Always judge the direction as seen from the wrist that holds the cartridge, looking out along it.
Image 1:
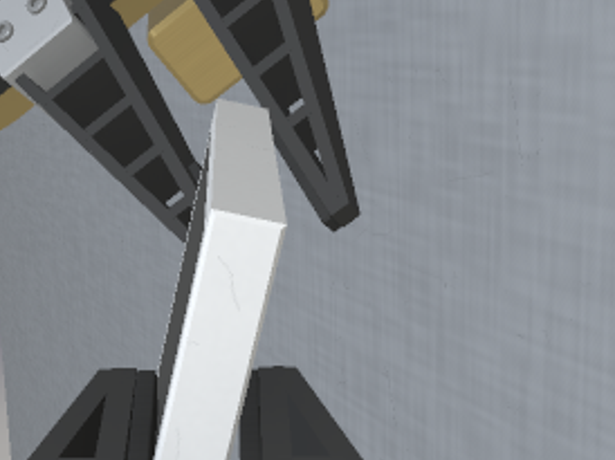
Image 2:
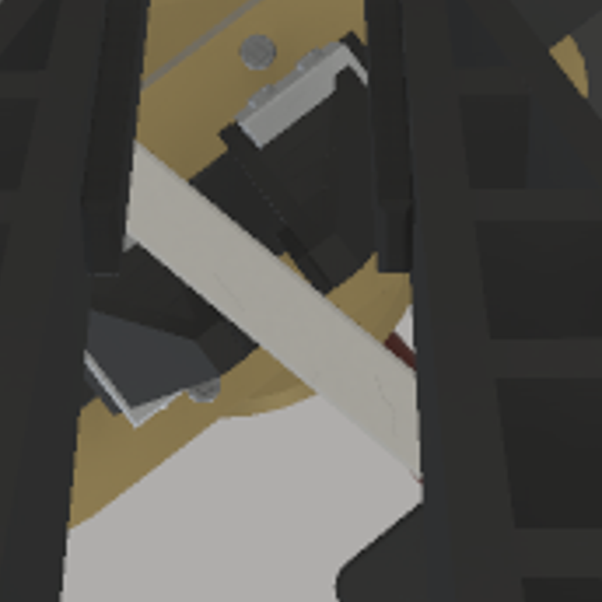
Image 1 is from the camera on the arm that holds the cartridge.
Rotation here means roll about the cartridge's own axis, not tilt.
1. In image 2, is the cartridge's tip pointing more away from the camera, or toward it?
Toward
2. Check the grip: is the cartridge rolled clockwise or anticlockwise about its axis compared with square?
Clockwise
